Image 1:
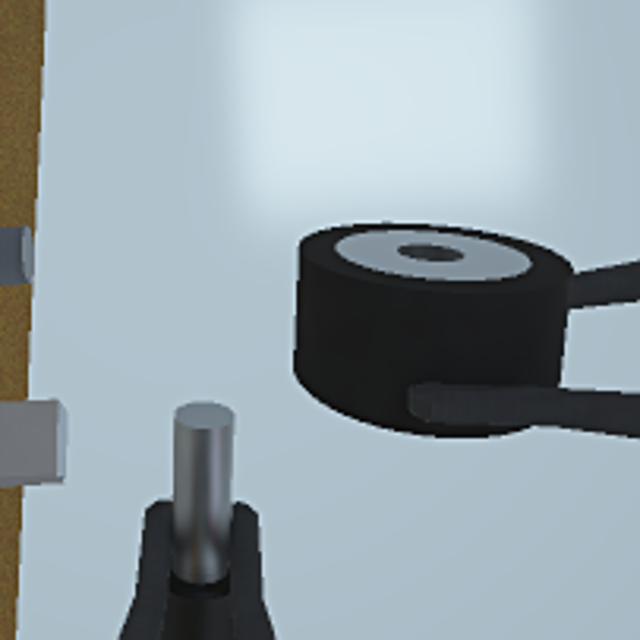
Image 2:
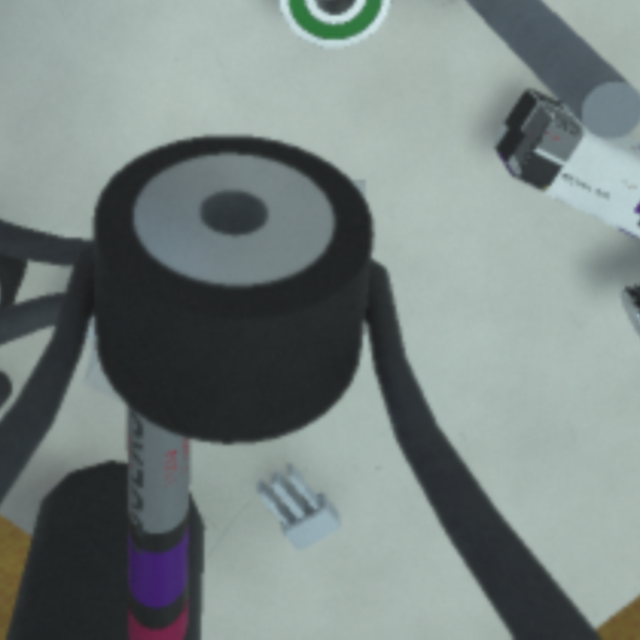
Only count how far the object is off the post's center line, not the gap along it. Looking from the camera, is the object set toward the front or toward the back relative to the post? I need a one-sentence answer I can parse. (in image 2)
It is set toward the front.
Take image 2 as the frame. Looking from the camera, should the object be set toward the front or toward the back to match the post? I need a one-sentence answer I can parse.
It should be set toward the back.
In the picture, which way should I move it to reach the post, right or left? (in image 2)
left
